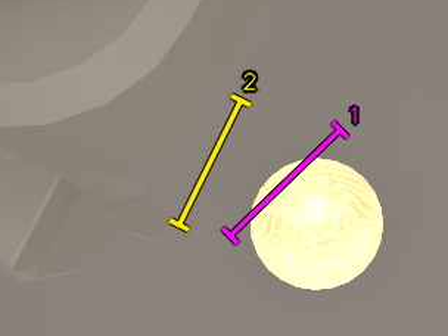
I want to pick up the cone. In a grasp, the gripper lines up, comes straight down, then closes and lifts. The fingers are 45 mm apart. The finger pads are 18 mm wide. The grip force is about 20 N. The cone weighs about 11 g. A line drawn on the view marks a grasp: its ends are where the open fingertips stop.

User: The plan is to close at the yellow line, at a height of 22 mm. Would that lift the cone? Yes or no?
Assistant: No
